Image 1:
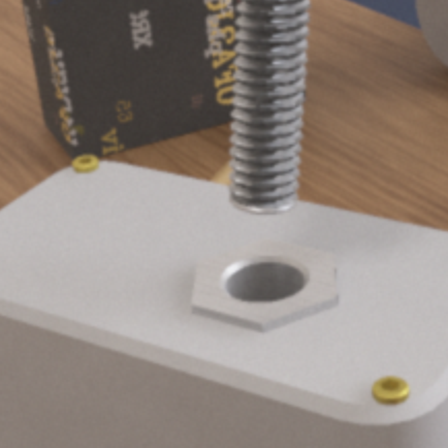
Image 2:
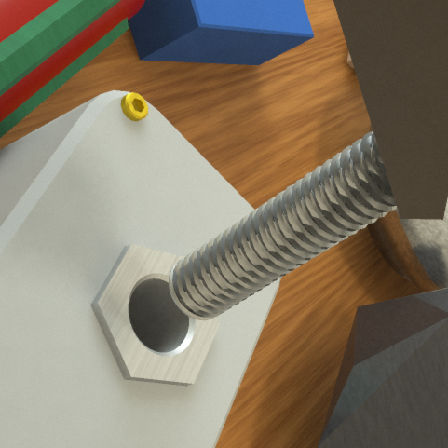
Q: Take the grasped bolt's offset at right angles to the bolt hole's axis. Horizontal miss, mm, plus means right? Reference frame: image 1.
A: 0.7 mm
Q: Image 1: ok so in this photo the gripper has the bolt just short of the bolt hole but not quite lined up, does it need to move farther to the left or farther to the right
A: farther to the left
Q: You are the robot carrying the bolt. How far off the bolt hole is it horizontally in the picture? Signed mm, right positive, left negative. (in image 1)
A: +0.7 mm
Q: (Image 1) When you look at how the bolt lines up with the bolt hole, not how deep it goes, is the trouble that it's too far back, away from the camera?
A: Yes
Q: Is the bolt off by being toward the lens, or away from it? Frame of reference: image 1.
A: Away from the lens, 3.1 mm.
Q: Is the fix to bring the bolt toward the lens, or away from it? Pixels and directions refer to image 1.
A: Toward the lens, 3.1 mm.
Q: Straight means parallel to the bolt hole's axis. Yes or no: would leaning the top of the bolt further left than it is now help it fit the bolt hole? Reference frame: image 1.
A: yes
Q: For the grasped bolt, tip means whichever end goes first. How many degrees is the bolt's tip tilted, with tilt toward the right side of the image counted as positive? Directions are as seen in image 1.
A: -8°
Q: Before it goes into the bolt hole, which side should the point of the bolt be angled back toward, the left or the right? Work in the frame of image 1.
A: It should be angled back toward the right.
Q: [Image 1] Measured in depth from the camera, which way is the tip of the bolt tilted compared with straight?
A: Toward the camera
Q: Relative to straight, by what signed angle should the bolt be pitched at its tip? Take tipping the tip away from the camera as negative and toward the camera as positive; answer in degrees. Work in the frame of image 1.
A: -5°
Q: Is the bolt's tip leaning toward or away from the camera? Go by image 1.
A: It's leaning toward the camera.
